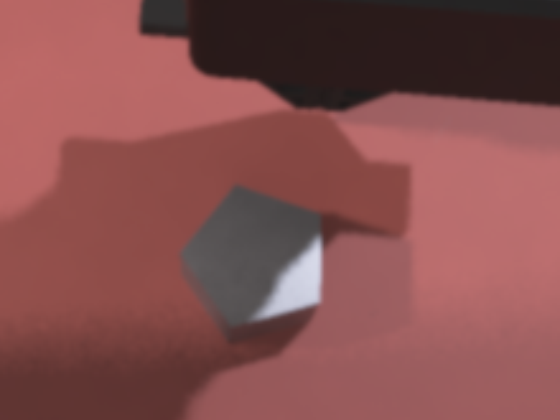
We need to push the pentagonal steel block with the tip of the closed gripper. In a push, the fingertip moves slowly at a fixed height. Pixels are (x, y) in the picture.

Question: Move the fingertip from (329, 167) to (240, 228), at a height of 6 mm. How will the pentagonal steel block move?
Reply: It slides, and turns counterclockwise by about 15° (seen from above).

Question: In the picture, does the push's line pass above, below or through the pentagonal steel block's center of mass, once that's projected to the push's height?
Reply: Above it
